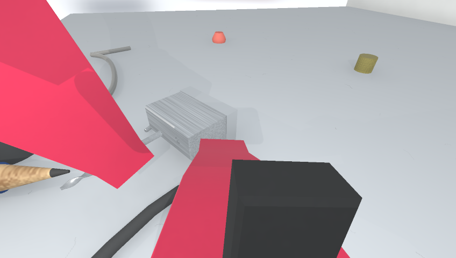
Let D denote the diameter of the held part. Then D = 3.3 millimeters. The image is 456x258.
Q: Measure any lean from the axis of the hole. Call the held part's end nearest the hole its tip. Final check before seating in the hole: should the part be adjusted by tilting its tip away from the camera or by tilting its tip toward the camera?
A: It should be adjusted by tilting its tip 3° toward the camera.
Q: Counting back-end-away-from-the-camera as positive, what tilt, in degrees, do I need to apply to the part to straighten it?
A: 3 degrees
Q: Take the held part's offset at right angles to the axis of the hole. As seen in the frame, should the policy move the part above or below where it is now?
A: Below
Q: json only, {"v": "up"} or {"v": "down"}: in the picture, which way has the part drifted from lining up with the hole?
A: {"v": "up"}
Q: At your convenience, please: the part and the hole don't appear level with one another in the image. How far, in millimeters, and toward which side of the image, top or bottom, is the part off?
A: Toward the top, 8.7 mm
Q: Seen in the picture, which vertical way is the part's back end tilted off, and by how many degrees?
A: Down, 2°
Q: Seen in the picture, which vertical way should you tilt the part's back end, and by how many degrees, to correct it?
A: Up, 2°
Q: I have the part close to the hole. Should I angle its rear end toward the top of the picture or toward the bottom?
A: Top
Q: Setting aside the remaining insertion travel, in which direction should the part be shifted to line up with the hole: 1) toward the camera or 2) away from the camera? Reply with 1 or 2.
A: 2
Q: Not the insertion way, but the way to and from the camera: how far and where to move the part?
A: 3.4 mm farther from the camera
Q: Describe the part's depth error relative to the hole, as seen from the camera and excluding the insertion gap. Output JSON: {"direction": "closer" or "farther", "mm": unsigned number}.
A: {"direction": "closer", "mm": 3.4}
